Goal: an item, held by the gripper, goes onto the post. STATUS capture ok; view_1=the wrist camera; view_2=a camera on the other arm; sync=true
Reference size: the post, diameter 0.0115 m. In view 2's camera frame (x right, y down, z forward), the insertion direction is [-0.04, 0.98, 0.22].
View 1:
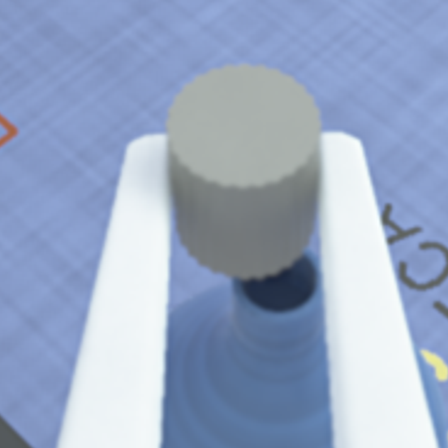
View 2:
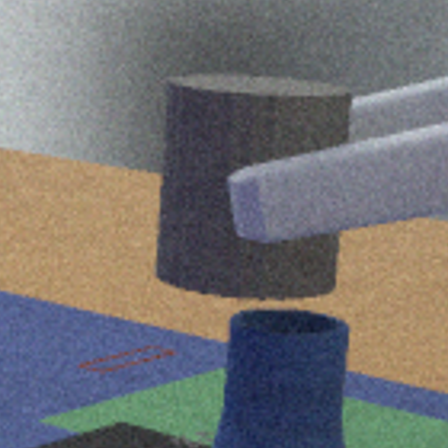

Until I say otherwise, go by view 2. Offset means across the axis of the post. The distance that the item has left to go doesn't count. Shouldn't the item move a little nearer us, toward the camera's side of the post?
No
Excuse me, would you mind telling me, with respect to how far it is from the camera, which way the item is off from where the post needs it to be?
Too near the camera
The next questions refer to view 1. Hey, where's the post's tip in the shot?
(279, 278)
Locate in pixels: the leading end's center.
(245, 218)
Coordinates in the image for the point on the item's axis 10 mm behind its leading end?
(244, 169)
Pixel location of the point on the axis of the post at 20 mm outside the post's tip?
(280, 181)
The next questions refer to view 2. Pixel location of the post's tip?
(289, 321)
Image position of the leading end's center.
(244, 280)
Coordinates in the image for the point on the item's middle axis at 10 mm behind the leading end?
(252, 175)
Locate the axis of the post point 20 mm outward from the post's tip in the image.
(306, 115)
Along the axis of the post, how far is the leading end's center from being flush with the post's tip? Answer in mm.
4.7 mm
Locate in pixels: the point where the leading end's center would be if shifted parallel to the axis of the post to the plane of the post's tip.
(241, 329)
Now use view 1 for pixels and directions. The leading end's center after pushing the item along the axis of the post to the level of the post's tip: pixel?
(245, 239)
